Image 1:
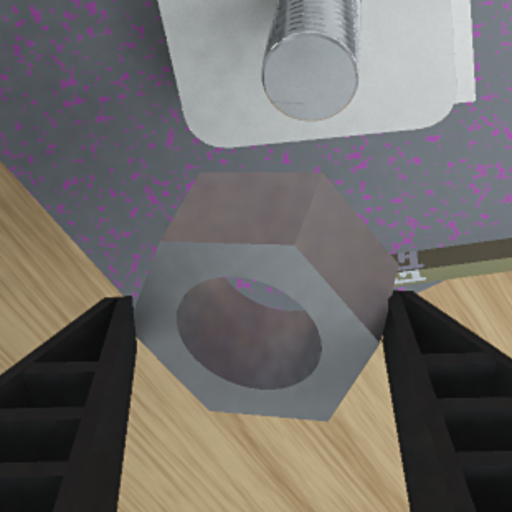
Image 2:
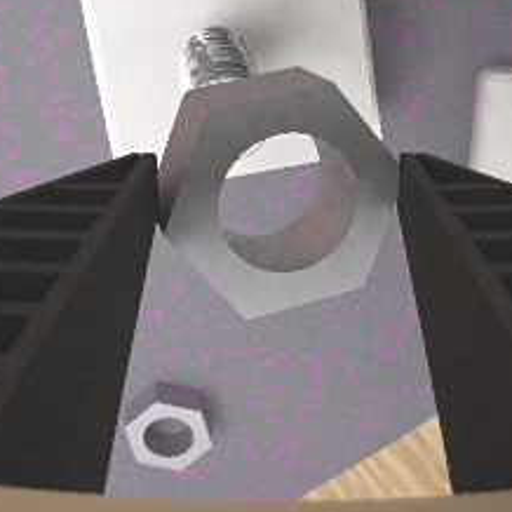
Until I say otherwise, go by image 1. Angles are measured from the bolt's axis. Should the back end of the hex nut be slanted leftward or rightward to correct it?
It should be slanted rightward.
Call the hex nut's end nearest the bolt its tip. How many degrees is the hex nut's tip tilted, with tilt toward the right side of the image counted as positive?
9.4°
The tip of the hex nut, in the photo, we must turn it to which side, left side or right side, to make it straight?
left
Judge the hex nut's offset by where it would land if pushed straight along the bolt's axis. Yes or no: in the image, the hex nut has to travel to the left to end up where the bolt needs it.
No
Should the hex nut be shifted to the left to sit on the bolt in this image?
No
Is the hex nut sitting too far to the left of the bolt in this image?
Yes
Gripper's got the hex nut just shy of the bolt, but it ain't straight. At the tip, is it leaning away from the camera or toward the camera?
Toward
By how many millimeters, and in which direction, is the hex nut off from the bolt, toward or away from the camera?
5.2 mm away from the camera
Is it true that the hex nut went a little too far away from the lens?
Yes
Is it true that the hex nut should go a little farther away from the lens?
No
